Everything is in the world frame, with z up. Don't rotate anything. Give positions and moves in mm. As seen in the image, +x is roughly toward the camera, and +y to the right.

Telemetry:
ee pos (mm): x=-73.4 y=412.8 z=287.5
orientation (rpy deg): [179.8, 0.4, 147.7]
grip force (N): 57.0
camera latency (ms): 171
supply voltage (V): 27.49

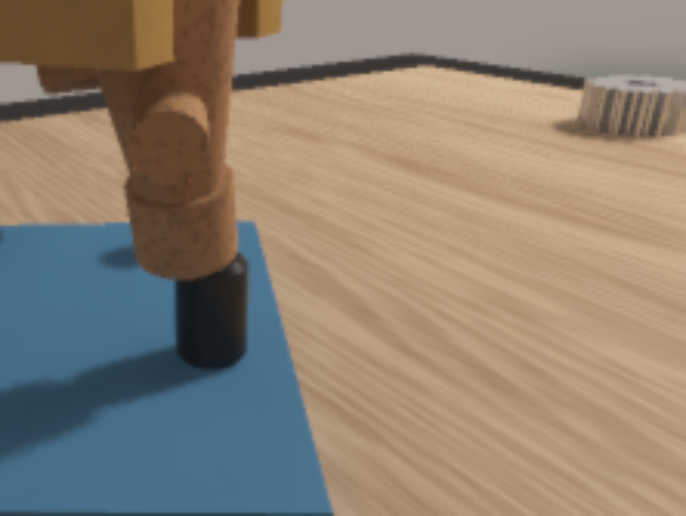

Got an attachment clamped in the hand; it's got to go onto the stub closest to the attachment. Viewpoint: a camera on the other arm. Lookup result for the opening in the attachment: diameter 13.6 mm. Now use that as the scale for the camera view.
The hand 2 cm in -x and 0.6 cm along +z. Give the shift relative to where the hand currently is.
x=-20.0 y=0.0 z=6.0
